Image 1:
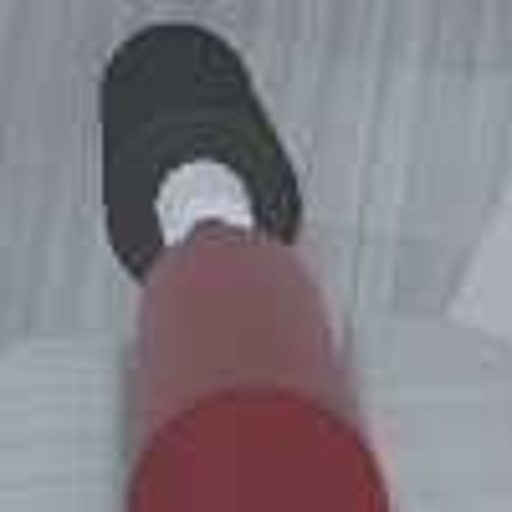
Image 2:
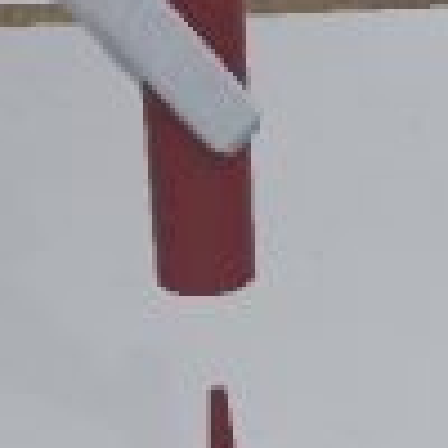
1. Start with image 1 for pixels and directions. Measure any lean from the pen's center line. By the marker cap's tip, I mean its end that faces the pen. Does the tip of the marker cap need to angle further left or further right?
Further left
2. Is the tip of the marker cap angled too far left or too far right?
Too far right
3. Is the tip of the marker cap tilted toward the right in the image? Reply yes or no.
yes
